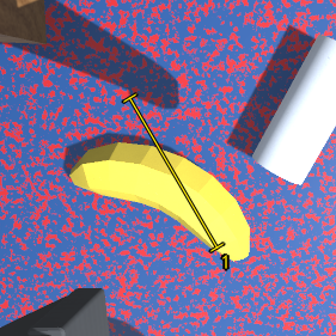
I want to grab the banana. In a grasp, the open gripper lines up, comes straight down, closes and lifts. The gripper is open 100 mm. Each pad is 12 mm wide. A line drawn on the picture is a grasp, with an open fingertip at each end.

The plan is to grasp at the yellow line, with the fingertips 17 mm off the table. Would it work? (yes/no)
no
